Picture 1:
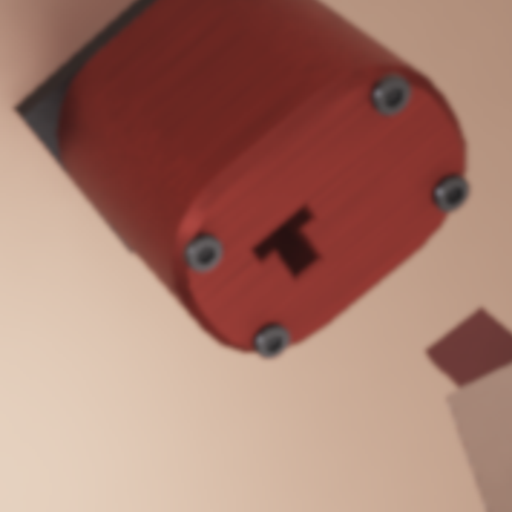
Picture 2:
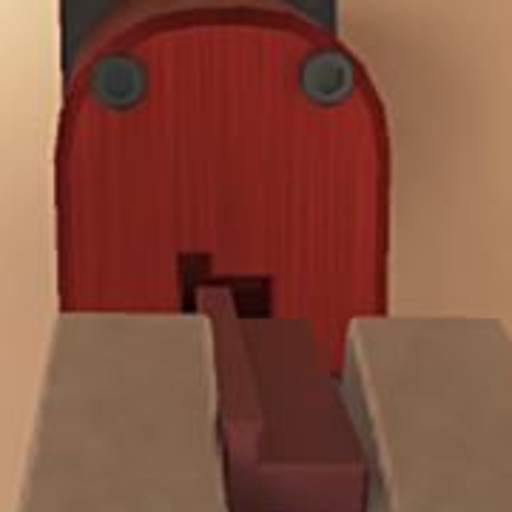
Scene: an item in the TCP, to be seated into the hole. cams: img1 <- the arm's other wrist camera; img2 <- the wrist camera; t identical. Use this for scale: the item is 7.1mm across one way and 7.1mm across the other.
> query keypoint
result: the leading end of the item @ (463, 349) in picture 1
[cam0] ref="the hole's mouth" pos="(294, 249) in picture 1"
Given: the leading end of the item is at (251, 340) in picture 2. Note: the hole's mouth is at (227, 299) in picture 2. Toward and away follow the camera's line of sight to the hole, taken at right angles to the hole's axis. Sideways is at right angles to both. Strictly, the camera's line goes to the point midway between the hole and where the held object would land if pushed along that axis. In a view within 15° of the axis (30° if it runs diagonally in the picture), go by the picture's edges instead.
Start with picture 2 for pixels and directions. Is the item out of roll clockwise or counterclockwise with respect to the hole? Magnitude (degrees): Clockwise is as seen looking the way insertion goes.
clockwise, 2°
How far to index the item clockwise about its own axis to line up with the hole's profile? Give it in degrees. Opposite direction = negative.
-2
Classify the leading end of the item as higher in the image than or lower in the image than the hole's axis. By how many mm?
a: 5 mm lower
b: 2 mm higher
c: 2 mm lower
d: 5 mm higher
d
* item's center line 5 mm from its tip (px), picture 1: (489, 372)
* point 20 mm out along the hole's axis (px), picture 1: (377, 329)
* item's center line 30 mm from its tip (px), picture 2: (293, 490)
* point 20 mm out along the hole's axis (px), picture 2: (243, 363)
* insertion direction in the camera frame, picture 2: [-0.01, -0.28, 0.96]
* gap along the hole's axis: 31 mm
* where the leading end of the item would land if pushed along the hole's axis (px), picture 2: (224, 246)
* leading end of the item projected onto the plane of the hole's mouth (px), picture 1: (324, 222)
